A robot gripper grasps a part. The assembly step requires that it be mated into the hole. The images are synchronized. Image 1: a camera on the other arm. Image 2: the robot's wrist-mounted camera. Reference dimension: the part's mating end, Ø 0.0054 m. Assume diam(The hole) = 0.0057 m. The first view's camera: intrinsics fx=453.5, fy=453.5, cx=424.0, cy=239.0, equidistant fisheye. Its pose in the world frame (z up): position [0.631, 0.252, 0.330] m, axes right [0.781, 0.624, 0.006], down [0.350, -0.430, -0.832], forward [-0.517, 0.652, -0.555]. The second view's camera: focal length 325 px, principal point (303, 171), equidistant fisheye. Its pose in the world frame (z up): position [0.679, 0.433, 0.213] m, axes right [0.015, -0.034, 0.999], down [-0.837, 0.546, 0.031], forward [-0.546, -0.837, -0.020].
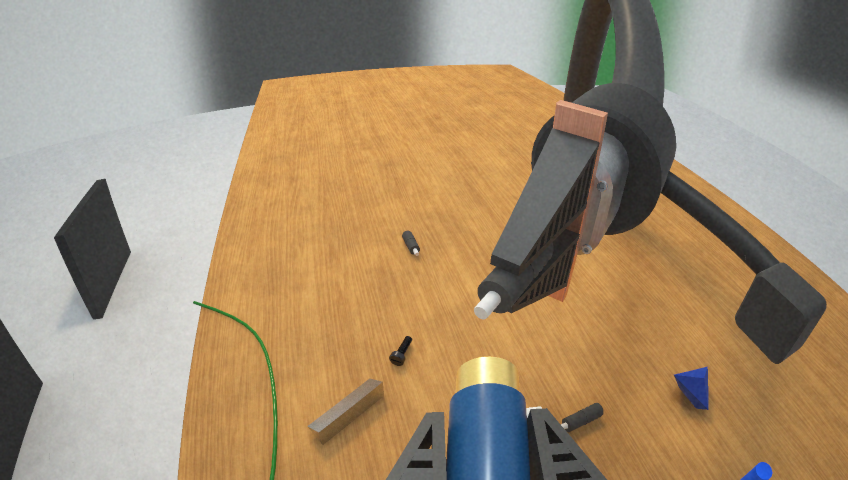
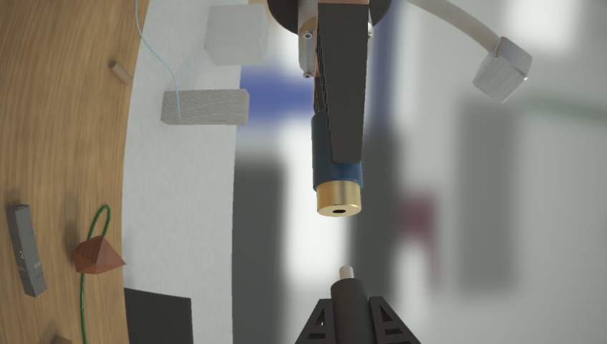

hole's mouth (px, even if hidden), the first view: (487, 374)
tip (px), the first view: (480, 313)
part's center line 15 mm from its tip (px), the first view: (502, 288)
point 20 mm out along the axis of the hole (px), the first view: (486, 325)
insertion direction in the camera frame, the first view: [-0.08, 0.59, -0.80]
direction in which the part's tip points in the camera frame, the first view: [-0.59, 0.48, -0.65]
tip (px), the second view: (345, 269)
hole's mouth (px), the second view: (339, 211)
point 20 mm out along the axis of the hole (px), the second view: (341, 259)
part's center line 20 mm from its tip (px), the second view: (350, 312)
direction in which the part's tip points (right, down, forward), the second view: [0.00, -0.59, 0.81]
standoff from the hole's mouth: 23.8 mm
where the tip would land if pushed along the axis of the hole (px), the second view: (343, 212)
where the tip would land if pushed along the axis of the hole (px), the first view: (480, 370)
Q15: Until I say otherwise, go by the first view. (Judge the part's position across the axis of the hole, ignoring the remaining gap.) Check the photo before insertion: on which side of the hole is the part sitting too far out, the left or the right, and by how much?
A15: The left, 1.9 mm
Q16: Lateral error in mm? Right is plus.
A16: -1.9 mm
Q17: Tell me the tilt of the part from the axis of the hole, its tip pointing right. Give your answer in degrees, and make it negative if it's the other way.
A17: -31
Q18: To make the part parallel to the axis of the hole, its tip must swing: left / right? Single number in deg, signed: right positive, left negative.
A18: 31
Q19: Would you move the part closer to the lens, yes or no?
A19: No
